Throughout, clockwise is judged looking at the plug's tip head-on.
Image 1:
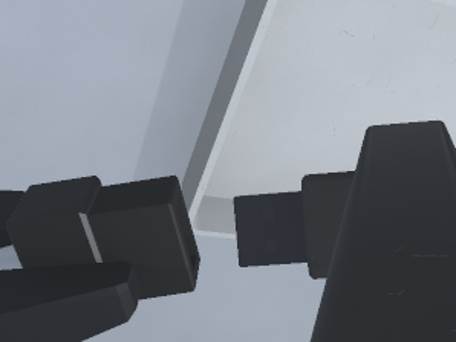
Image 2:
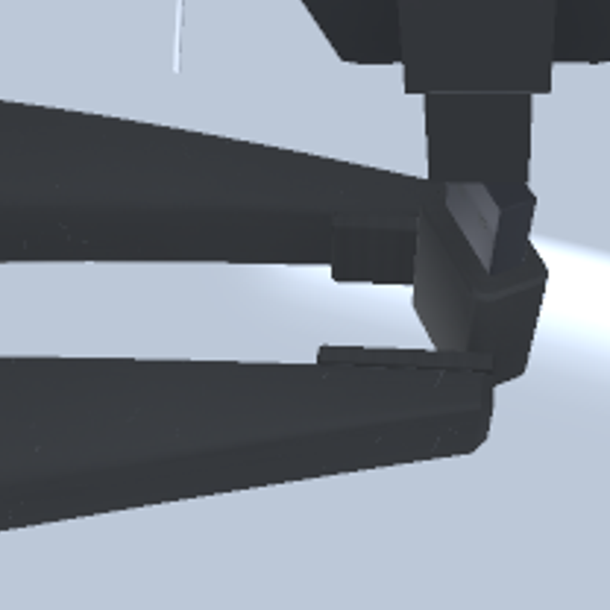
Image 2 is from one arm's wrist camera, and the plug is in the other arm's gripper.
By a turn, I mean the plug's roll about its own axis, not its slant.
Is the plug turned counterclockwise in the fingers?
yes
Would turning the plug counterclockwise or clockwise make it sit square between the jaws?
clockwise
